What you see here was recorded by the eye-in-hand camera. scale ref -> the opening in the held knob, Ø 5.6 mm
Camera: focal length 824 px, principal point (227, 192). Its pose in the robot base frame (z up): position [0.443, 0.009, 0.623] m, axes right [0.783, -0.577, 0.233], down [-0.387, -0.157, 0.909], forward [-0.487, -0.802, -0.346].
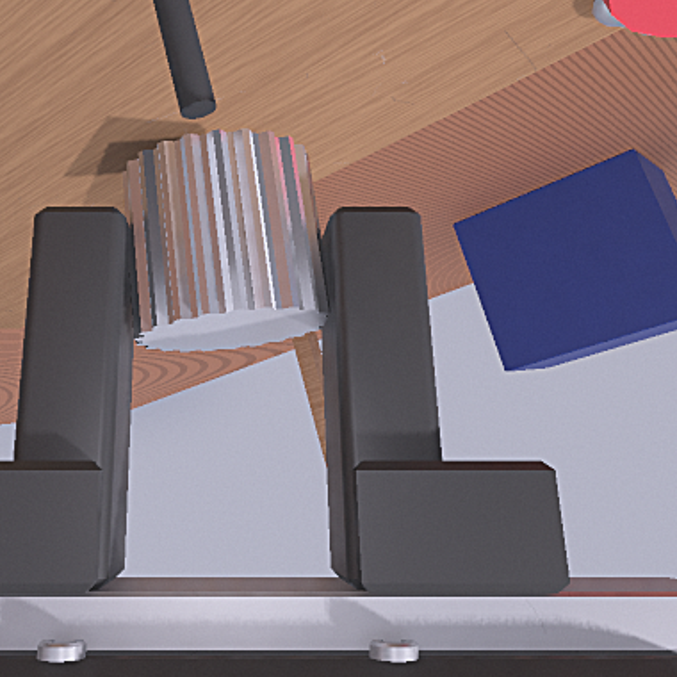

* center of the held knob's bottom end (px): (215, 169)
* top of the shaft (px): (198, 110)
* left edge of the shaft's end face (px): (180, 114)
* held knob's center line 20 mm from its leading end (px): (232, 309)
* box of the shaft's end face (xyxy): [180, 100, 216, 119]
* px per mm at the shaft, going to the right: 7.0
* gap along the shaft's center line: 9.0 mm
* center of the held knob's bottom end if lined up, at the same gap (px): (213, 166)
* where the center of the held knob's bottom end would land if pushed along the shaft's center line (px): (201, 112)
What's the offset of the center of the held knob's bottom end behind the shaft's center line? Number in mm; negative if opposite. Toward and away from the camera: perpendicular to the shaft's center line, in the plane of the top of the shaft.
1.1
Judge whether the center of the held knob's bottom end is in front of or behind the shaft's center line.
behind
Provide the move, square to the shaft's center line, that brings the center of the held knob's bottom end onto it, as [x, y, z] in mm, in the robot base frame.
[0.3, 1.1, 0.0]
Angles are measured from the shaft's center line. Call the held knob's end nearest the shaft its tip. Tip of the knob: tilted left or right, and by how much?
Right by 7°
